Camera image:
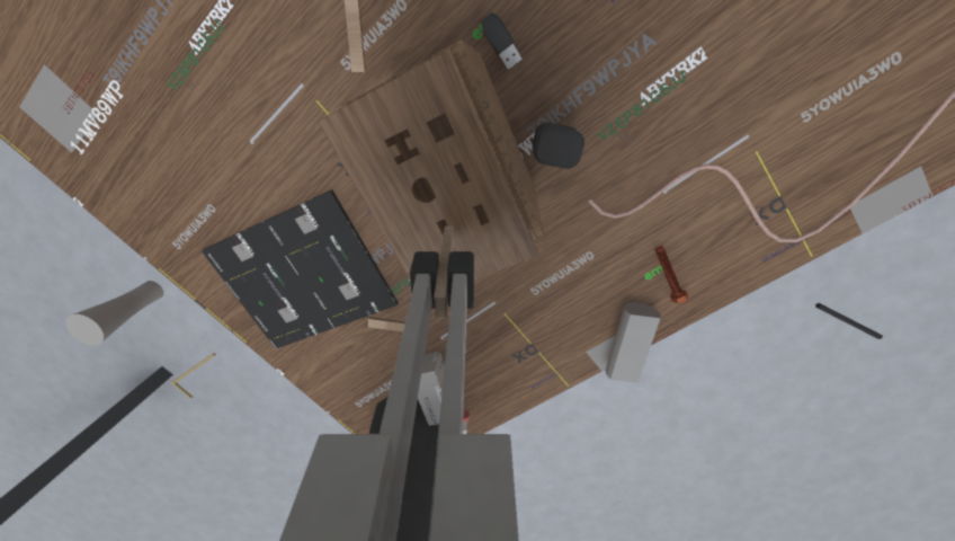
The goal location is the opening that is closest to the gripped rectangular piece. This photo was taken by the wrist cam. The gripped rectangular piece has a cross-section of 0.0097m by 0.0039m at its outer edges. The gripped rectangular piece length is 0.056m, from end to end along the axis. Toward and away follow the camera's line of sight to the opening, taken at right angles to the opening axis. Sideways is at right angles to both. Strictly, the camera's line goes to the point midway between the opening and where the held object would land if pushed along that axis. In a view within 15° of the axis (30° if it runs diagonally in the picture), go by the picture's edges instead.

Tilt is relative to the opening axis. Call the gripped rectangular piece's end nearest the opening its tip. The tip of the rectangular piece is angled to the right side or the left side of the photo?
It is angled to the left side.

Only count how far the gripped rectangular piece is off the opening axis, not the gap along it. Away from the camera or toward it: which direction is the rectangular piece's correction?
Away from the camera.

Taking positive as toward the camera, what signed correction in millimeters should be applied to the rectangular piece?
-1.7 mm

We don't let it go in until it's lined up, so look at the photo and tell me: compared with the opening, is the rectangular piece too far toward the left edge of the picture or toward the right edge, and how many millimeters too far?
Toward the right edge, 2.8 mm

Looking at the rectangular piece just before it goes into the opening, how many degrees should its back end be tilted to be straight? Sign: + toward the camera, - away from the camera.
+4.7°

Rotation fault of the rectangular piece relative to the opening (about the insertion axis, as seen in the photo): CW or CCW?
CW
